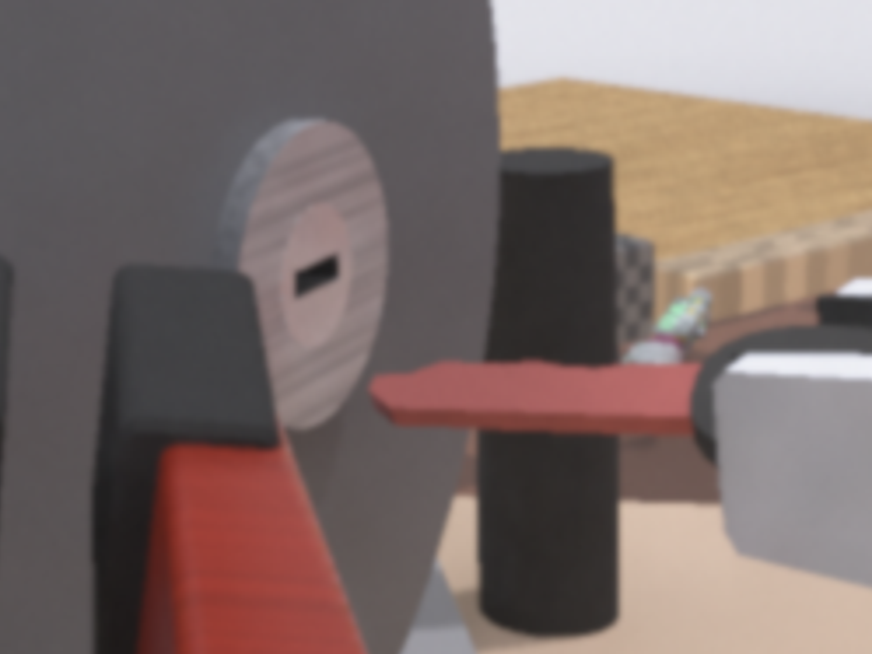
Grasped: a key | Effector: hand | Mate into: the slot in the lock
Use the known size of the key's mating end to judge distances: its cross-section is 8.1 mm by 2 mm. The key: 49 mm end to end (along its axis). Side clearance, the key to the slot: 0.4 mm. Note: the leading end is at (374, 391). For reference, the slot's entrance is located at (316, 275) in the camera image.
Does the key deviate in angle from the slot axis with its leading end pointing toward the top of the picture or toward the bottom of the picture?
Down
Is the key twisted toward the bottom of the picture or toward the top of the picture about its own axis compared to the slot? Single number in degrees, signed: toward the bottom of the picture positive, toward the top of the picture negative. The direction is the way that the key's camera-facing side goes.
18
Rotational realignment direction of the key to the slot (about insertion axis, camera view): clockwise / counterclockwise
clockwise
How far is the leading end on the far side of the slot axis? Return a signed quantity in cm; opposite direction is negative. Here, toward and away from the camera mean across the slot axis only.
0.29
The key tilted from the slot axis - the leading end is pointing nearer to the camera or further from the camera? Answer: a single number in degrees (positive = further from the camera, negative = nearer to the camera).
-5
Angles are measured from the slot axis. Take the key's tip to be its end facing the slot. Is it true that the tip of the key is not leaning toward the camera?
No
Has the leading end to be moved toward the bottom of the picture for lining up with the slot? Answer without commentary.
No
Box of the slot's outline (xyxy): [293, 251, 338, 300]
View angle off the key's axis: 69 deg
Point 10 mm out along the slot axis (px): (412, 286)
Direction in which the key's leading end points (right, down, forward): [-0.85, 0.03, 0.53]
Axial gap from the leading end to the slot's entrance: 0.61 cm
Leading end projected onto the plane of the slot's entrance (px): (317, 382)
